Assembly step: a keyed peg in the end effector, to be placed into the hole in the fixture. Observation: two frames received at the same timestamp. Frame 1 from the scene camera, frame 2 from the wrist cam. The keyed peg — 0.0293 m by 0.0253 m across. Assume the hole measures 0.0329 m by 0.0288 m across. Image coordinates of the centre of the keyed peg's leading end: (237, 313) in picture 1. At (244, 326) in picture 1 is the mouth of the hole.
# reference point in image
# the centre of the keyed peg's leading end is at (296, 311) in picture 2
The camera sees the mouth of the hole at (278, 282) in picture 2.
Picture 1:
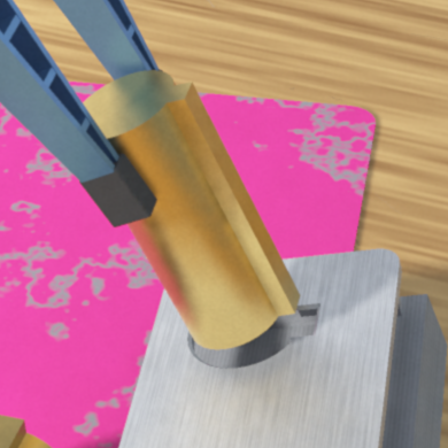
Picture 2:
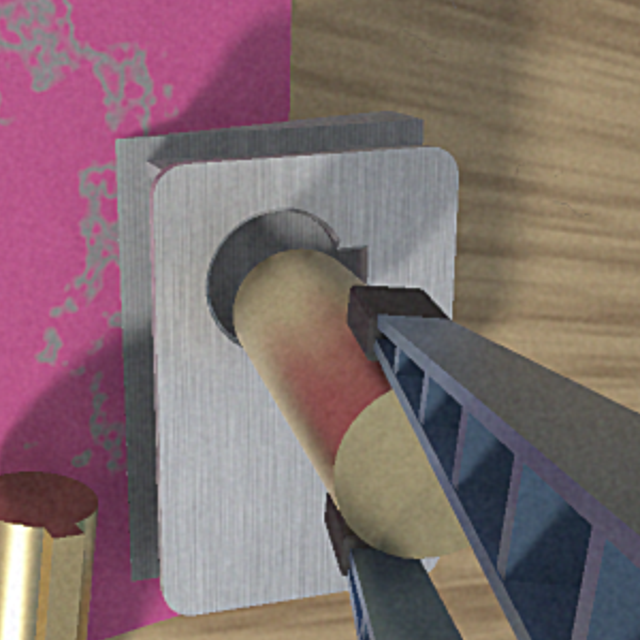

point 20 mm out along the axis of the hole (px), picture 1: (223, 267)
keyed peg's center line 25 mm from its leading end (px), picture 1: (196, 239)
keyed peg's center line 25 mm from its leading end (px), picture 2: (335, 357)
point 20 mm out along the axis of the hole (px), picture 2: (318, 311)
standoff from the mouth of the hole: 0.79 cm
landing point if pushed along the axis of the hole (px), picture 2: (281, 300)
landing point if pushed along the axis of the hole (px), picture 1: (245, 336)

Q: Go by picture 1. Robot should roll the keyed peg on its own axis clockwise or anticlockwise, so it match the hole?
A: anticlockwise

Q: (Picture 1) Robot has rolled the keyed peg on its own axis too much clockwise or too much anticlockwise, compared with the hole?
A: clockwise

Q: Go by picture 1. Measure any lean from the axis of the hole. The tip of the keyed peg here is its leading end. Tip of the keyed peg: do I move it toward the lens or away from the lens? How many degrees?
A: Away from the lens, 2.7°

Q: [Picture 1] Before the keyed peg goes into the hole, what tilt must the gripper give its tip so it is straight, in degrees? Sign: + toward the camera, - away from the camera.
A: -2.7°

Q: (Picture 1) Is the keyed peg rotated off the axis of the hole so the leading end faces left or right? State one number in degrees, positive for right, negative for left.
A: 7.0

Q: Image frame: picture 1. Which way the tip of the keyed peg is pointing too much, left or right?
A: It points too much to the right.

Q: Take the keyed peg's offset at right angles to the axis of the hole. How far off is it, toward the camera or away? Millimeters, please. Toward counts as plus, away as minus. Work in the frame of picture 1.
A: +3.9 mm

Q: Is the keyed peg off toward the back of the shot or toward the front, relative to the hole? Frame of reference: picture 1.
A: Toward the front
